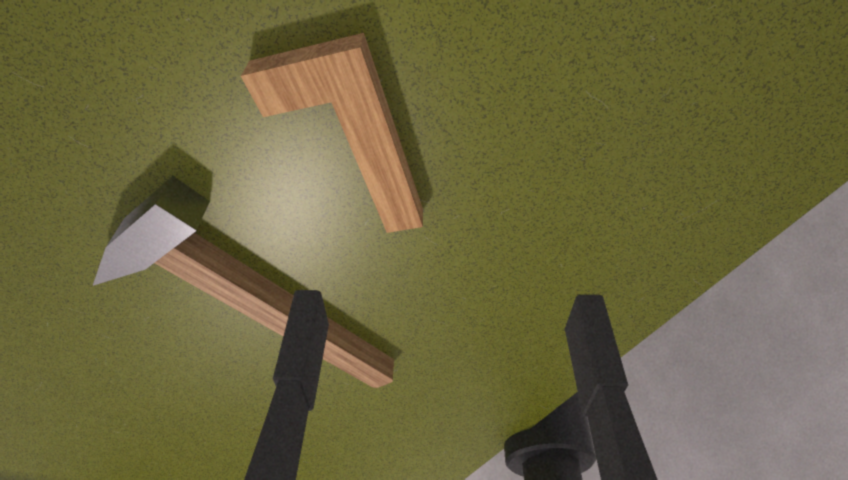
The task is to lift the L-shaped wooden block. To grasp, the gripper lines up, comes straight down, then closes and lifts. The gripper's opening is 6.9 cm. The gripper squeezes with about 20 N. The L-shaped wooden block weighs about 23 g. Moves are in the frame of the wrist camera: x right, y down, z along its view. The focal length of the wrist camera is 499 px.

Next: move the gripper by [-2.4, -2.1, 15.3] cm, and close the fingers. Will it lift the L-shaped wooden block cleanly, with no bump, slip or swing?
No.

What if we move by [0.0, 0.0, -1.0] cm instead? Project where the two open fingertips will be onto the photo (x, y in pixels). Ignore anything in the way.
[318, 313] and [580, 317]

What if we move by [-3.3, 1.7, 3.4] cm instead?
[249, 343] and [445, 347]

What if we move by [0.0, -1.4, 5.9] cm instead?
[354, 253] and [526, 255]

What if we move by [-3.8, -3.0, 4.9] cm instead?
[251, 210] and [432, 213]
